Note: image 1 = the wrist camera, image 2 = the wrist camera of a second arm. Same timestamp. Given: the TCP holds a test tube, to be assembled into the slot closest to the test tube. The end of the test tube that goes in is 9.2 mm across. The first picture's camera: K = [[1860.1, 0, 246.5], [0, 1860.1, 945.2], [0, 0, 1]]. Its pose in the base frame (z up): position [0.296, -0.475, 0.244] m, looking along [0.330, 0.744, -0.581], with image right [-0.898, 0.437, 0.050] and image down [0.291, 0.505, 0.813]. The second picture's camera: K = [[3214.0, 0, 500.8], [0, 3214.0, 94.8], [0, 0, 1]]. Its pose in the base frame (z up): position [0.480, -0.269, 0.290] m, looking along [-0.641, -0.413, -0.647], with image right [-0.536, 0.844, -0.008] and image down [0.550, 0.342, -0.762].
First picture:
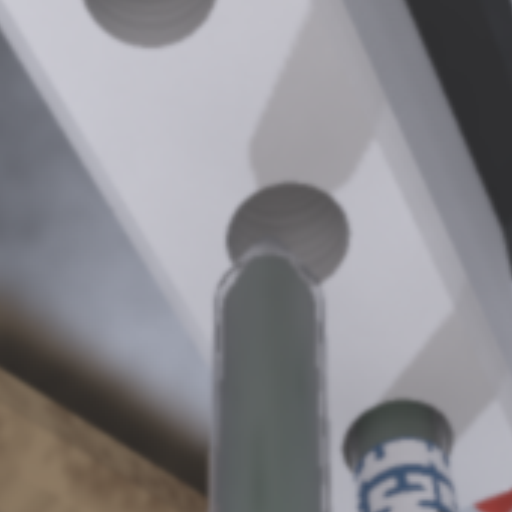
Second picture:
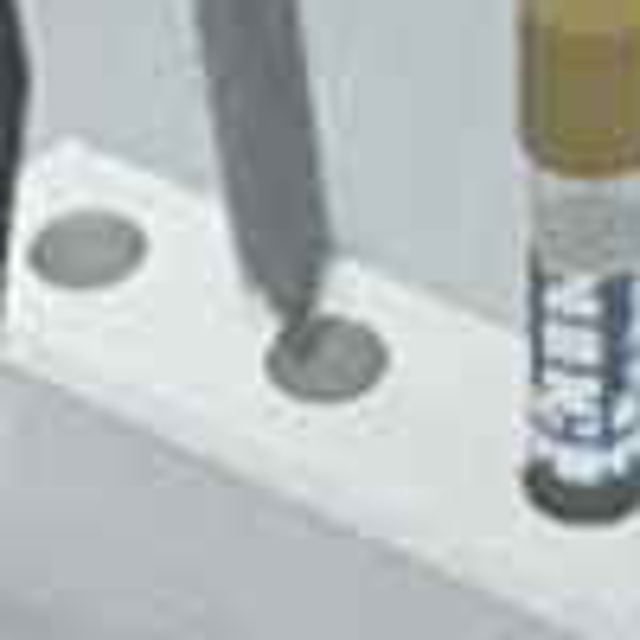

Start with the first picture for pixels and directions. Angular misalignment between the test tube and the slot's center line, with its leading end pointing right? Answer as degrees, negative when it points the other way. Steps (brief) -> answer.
Leading end at (269, 247)
30 mm back along its center line: (270, 475)
If it were straight, that would be at (291, 482)
The difference has a component of 20.3 px left
At about 13.25 px/mm, that's 20.3 / 13.25 = 1.5 mm
Its tail end leans asin(1.5 / 30) = 3° that way, so its leading end points right
Answer: 3

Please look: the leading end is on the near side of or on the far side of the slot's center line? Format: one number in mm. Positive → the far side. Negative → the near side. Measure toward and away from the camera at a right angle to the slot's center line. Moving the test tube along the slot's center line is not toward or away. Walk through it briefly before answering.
The first picture: leading end at (269, 247), slot at (288, 239)
The second picture: leading end at (297, 329), slot at (327, 359)
Let g be the gap along the axis, d the offset away from the first picture's camera, and s the offset to the right in the first picture
s ≈ -1.7 mm
In the first picture it looks 0.4 mm out along the axis: 0.56 g + 0.83 d + 0.01 s = 0.4
In the second picture it looks 2.6 mm out along the axis: 0.71 g - 0.59 d + 0.38 s = 2.6
Solving: g = 3.2 mm, d = -1.7 mm
Answer: -1.7

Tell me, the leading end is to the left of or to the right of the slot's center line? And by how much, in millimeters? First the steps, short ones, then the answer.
Leading end at (269, 247), slot at (288, 239)
Gap along the axis ≈ 3.2 mm
Pushed straight in, it lands at (266, 224)
Its miss has a component of 19.7 px left
Scale that way ≈ 11.59 px/mm
Offset = 19.7 / 11.59 = 1.7 mm
Answer: left, 1.7 mm

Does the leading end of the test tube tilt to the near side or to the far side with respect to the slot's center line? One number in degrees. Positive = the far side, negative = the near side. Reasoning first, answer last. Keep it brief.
If it were straight, the test tube would be seen about 34° from end-on
It's seen about 32° from end-on
Its tail end leans 34 - 32 = 2° to the near side, so its leading end points to the far side
Answer: 2
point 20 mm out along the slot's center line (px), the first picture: (303, 386)
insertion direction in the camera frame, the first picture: [-0.05, -0.81, 0.58]
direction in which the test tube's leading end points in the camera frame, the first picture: [0.00, -0.80, 0.60]
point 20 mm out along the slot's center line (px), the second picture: (316, 181)
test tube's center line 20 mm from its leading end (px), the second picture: (269, 149)
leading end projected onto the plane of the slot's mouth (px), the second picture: (299, 357)
